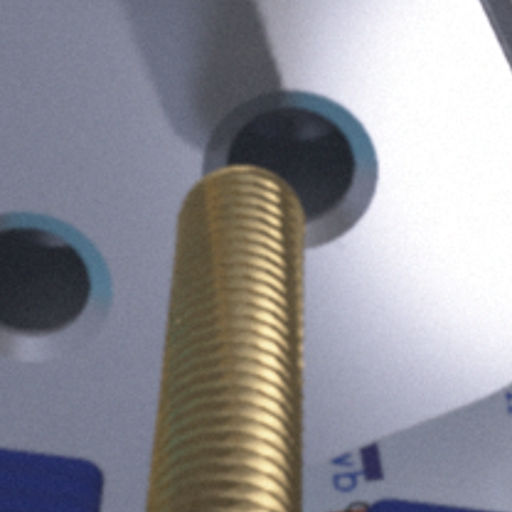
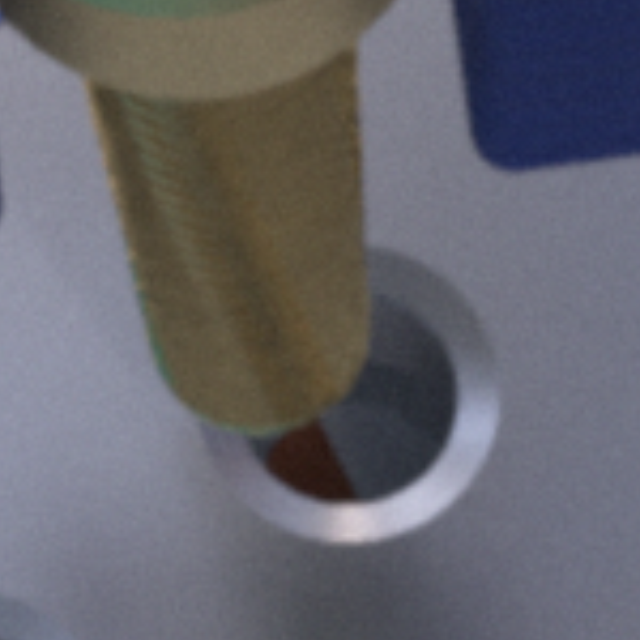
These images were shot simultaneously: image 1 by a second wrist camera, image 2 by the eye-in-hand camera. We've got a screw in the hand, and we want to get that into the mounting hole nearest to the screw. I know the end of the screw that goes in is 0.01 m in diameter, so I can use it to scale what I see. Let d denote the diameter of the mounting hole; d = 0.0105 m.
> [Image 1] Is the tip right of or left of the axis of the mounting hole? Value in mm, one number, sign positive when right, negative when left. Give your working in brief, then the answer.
Tip at (241, 221), mounting hole at (290, 172)
Gap along the axis ≈ 10.6 mm
Pushed straight in, it lands at (245, 159)
Its miss has a component of 45.9 px left
Scale that way ≈ 12.41 px/mm
Offset = 45.9 / 12.41 = 3.7 mm
Answer: -3.7

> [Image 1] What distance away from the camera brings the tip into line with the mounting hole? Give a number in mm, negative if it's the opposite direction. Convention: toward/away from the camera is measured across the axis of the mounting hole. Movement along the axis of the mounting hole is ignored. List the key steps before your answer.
Image 1: tip at (241, 221), mounting hole at (290, 172)
Image 2: tip at (258, 330), mounting hole at (347, 392)
Let g be the gap along the axis, d the offset away from image 1's camera, and s the offset to the right in image 1
s ≈ -3.7 mm
In image 1 it looks 3.7 mm out along the axis: 0.44 g + 0.9 d + 0.02 s = 3.7
In image 2 it looks 3.0 mm out along the axis: 0.25 g - 0.95 d + 0.18 s = 3.0
Solving: g = 10.7 mm, d = -1.0 mm
Answer: 1.0
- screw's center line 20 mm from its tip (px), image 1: (233, 355)
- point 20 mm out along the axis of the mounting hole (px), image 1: (287, 294)
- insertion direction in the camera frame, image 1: [0.03, -0.59, 0.81]
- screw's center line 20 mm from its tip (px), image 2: (239, 193)
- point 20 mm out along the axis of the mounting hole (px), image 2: (341, 271)
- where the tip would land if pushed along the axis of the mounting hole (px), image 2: (266, 391)
